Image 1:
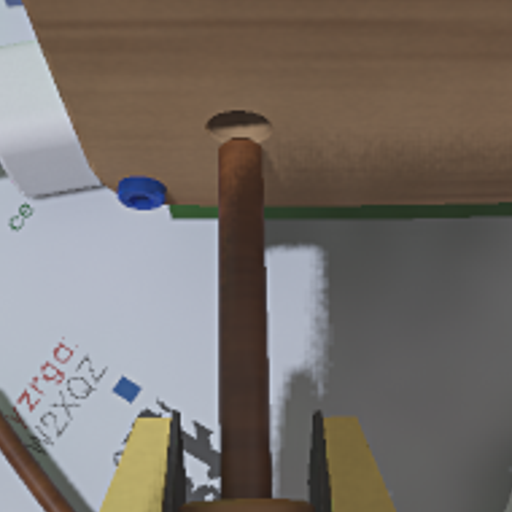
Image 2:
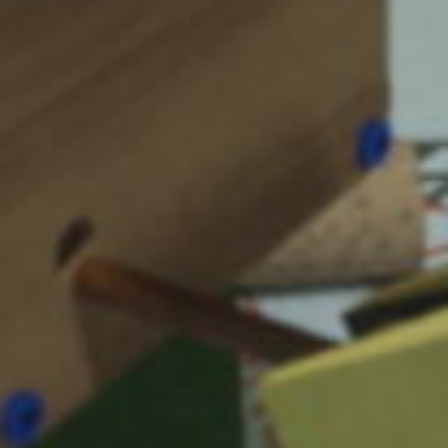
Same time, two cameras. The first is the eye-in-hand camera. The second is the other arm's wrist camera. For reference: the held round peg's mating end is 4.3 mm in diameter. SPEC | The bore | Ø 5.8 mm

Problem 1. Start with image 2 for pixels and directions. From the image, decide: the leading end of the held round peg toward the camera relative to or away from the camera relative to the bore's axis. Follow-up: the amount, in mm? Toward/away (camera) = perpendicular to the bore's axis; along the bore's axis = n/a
away, 1.7 mm
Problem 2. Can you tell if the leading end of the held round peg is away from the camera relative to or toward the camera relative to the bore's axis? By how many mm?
away, 1.7 mm
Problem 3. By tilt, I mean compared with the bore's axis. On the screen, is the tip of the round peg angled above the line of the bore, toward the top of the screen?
No
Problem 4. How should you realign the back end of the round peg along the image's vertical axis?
Tilt it down
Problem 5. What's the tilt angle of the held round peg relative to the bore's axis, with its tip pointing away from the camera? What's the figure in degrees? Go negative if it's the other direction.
-1
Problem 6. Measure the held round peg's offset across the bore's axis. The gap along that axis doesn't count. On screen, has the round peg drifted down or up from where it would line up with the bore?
Down
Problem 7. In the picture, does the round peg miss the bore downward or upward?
It misses downward in the picture.
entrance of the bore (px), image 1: [239, 128]
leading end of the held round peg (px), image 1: [240, 144]
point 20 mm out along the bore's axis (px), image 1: [233, 336]
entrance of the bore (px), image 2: [76, 250]
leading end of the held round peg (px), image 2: [80, 273]
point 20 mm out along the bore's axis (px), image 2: [243, 315]
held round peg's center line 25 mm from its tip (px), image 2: [295, 349]
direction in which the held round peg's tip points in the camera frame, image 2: [-0.84, -0.37, 0.39]
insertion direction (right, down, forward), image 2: [-0.82, -0.40, 0.41]
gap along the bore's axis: 0.2 mm
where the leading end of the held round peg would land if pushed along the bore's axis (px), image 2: [78, 273]
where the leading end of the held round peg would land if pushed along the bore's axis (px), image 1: [240, 142]
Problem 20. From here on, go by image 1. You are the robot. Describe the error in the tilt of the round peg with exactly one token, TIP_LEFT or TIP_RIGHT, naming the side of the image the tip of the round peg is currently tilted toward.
TIP_LEFT
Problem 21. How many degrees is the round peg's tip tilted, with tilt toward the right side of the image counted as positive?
-2°
